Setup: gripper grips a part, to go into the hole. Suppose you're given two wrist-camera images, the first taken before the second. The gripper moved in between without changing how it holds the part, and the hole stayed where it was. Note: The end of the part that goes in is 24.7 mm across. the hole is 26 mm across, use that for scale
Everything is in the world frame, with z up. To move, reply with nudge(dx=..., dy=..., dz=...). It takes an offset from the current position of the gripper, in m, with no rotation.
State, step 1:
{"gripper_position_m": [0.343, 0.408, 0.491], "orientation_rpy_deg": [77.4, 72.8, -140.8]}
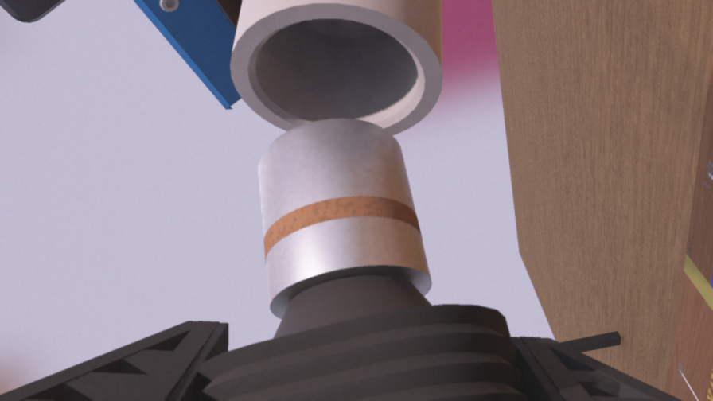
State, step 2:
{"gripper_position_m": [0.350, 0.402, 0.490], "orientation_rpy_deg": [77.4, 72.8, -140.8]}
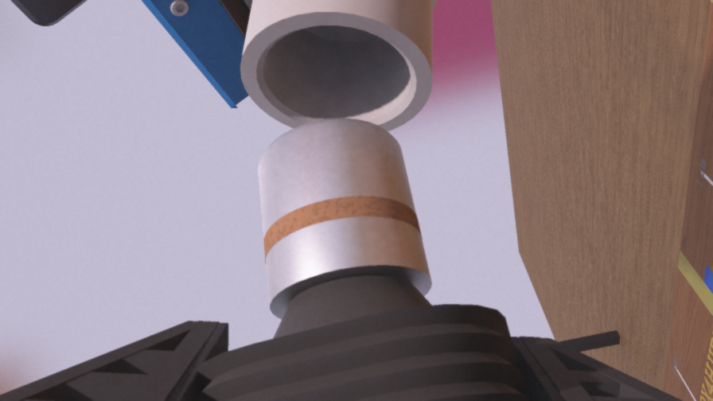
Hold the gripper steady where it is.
nudge(dx=0.000, dy=0.000, dz=0.000)
